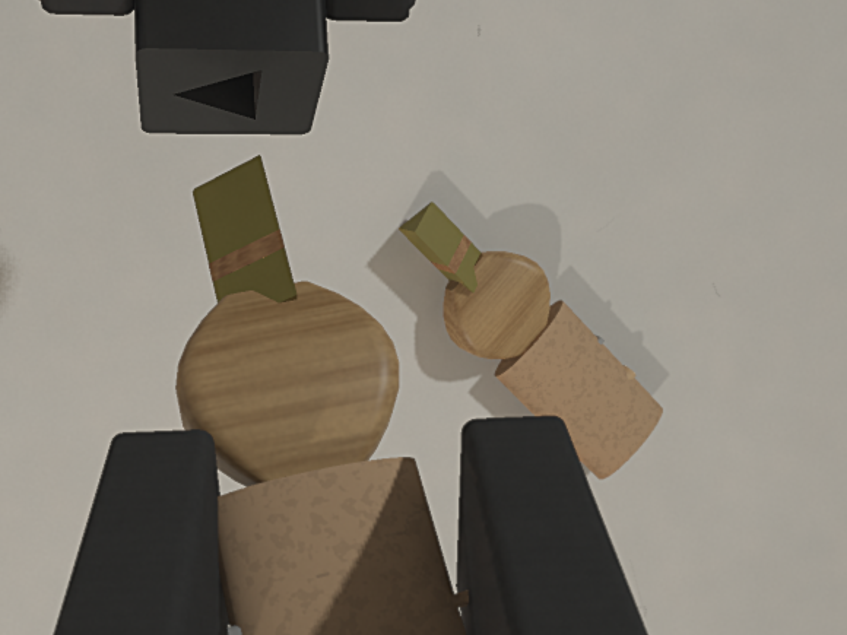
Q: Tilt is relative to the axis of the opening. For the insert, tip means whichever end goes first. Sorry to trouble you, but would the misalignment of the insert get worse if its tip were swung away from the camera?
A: Yes
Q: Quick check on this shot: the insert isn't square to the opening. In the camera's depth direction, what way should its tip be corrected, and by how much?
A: Toward the camera, 10°
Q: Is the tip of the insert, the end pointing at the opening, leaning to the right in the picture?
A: No
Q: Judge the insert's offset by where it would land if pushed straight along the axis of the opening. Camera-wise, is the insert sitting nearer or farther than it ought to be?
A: farther
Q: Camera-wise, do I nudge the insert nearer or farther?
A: nearer
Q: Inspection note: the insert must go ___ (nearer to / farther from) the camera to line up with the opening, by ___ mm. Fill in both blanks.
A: Nearer to, 2.2 mm
